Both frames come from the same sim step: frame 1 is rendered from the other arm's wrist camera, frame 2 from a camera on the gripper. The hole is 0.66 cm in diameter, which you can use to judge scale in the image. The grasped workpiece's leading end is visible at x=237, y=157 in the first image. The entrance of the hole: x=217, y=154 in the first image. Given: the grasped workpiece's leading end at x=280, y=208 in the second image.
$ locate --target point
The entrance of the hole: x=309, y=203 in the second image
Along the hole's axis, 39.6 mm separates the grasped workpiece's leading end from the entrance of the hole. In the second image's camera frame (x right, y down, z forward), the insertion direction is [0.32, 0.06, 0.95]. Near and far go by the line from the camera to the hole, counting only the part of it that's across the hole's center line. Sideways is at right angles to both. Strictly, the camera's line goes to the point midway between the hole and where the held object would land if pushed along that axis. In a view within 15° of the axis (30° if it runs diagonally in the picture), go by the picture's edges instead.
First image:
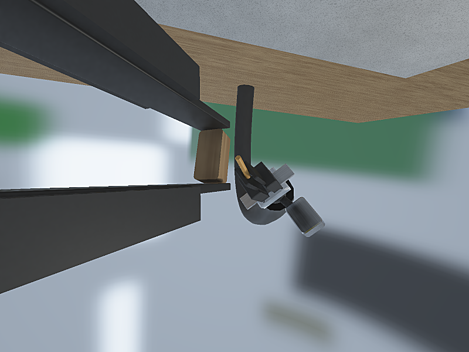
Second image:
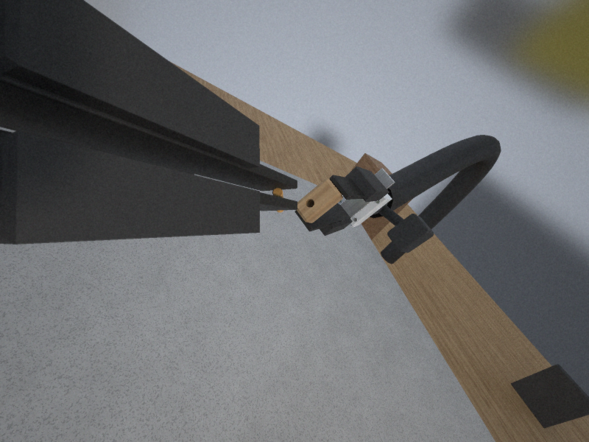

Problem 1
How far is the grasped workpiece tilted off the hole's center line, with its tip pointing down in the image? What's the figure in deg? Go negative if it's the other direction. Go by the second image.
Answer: +16

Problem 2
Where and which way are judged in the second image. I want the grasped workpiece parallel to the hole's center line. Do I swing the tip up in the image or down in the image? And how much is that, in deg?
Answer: Up, 16 degrees

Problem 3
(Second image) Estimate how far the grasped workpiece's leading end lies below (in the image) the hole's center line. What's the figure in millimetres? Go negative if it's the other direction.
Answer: +10.9

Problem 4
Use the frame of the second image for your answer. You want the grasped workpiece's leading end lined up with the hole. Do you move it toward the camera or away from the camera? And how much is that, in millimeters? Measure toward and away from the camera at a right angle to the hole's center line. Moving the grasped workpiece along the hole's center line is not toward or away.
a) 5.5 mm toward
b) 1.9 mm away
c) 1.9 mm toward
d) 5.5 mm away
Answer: a

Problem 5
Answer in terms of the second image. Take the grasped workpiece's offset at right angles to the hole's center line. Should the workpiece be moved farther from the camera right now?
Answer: No

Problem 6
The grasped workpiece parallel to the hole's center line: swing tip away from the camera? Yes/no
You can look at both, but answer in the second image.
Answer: No

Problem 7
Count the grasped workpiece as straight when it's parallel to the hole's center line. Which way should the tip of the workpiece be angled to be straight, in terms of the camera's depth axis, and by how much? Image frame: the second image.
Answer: Toward the camera, 15°
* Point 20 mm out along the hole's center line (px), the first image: x=227, y=163
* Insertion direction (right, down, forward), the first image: [-0.35, -0.26, -0.90]
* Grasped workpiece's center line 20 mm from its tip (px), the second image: x=278, y=199
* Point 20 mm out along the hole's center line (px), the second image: x=302, y=199
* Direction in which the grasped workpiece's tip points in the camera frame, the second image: [-0.02, 0.22, 0.97]
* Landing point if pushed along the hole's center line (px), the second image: x=298, y=213
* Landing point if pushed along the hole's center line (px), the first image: x=220, y=139
